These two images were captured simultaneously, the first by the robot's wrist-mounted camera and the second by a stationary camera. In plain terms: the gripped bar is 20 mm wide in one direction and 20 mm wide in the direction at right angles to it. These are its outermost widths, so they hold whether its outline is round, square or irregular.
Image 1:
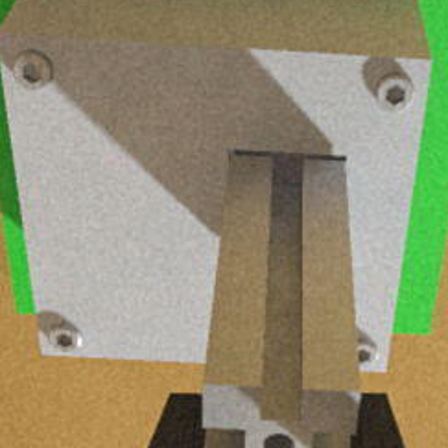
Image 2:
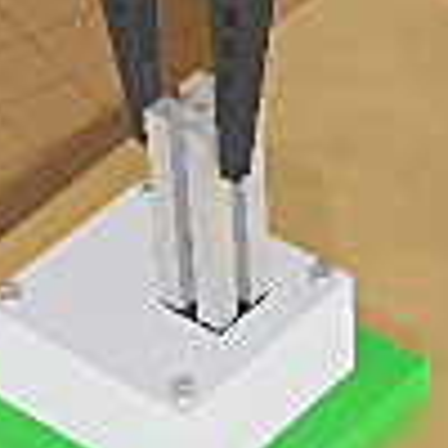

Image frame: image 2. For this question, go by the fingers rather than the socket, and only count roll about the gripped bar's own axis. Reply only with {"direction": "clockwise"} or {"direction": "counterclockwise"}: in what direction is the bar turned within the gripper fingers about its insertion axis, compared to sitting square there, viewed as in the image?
{"direction": "clockwise"}

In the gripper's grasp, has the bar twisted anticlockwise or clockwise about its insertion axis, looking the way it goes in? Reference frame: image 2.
Clockwise

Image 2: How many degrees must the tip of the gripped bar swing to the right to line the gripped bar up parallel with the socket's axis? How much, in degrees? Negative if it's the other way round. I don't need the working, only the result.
0.3

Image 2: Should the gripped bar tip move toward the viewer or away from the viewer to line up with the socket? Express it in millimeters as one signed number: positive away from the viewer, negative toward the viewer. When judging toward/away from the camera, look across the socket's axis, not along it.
0
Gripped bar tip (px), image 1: (285,208)
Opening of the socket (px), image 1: (285,204)
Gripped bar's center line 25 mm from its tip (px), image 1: (282,288)
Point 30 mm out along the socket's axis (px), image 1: (281,300)
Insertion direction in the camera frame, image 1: [0.01, -0.65, 0.76]
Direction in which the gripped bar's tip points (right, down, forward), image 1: [0.00, -0.65, 0.76]
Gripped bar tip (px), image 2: (215,293)
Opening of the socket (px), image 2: (215,298)
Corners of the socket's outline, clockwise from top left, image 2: (159,303), (210,261), (271,293), (219,335)
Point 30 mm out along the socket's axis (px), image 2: (209,208)
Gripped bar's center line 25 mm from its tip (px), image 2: (210,219)
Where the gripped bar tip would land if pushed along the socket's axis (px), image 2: (215,298)
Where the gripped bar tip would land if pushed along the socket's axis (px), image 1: (285,204)
